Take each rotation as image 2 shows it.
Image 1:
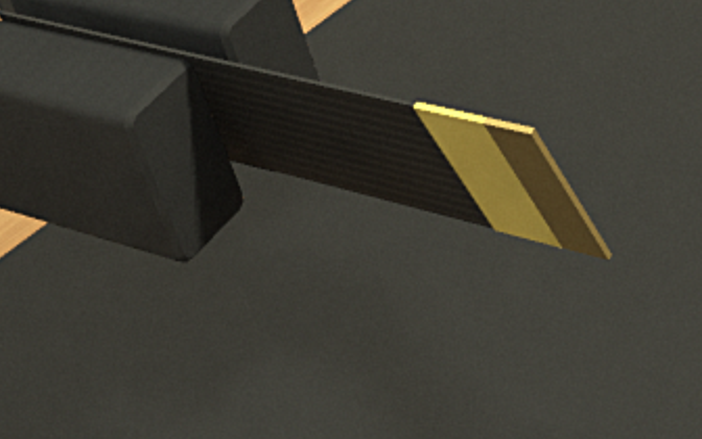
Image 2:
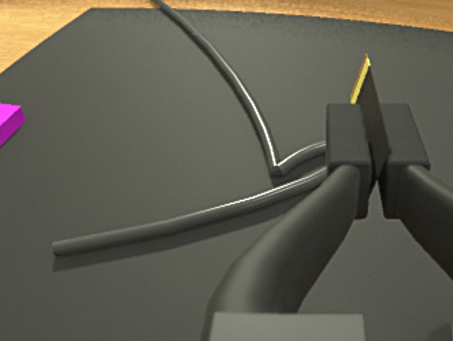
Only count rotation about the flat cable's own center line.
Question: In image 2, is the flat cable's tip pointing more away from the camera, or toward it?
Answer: Away
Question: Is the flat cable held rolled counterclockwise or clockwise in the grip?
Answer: Clockwise
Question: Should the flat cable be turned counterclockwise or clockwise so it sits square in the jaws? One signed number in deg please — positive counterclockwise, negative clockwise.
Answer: 16.1
